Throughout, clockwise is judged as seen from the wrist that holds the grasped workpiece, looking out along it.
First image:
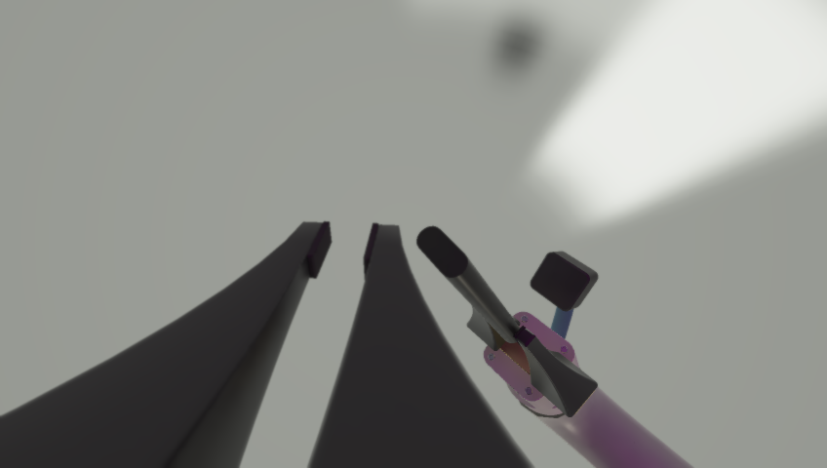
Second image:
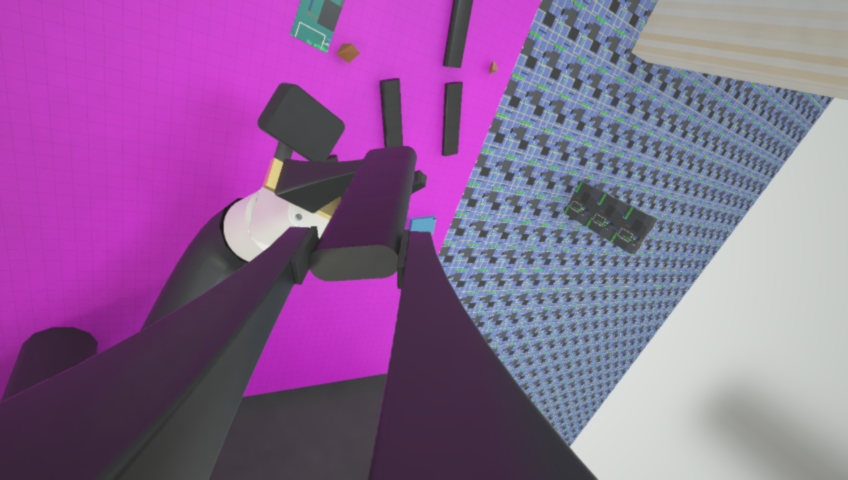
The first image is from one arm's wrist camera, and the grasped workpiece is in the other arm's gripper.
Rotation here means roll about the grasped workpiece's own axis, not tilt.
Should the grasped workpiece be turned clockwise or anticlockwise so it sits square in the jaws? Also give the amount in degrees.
7° clockwise
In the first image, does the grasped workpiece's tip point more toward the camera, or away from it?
Toward
